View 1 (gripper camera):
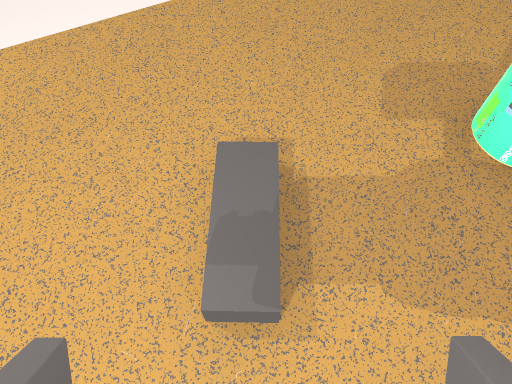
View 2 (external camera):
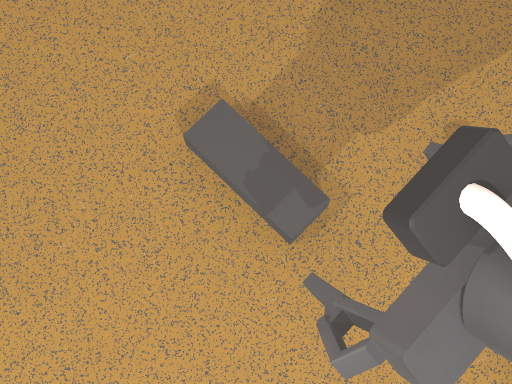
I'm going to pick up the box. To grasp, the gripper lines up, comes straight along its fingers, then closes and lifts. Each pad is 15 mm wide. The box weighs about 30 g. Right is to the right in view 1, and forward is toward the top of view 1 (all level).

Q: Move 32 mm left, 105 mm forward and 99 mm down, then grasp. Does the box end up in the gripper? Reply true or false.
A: true

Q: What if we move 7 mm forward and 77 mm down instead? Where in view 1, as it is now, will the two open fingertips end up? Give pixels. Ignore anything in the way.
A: (146, 367) and (370, 366)

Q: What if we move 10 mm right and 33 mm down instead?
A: (140, 374) and (435, 374)
